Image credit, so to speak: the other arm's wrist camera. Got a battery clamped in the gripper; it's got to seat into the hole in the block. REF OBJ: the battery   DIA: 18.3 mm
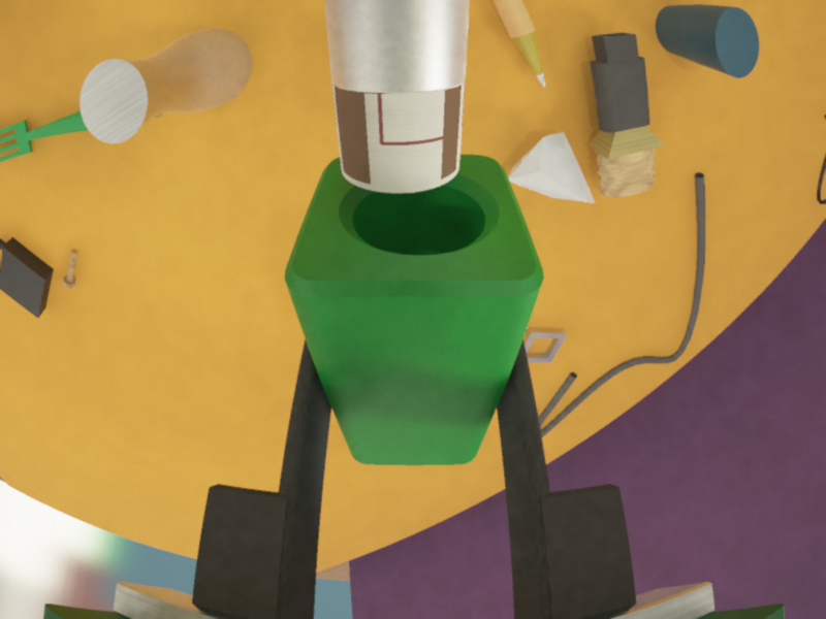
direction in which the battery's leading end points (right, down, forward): [0.00, 0.65, 0.76]
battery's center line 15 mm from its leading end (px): (398, 73)
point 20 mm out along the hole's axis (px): (420, 75)
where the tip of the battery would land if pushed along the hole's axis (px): (400, 188)
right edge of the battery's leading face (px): (458, 166)
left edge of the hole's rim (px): (351, 205)
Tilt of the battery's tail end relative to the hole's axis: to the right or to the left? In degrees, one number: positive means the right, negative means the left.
0
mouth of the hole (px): (419, 204)
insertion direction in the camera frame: [0.00, 0.65, 0.76]
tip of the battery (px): (400, 165)
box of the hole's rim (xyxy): [351, 173, 486, 245]
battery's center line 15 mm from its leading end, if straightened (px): (398, 73)
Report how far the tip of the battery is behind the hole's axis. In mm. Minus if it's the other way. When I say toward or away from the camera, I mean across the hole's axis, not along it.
4.8
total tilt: 0 degrees
